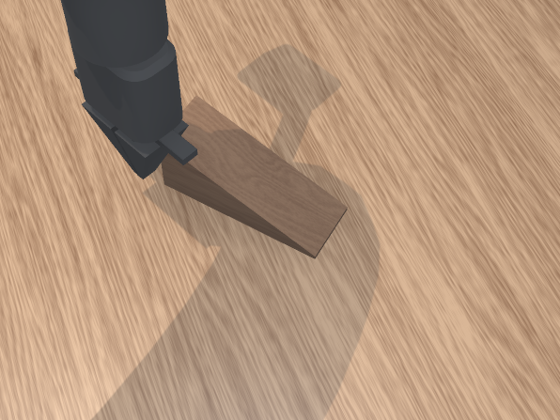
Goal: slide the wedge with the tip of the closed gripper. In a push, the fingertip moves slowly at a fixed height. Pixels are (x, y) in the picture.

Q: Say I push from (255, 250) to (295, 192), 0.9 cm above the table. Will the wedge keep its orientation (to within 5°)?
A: No.
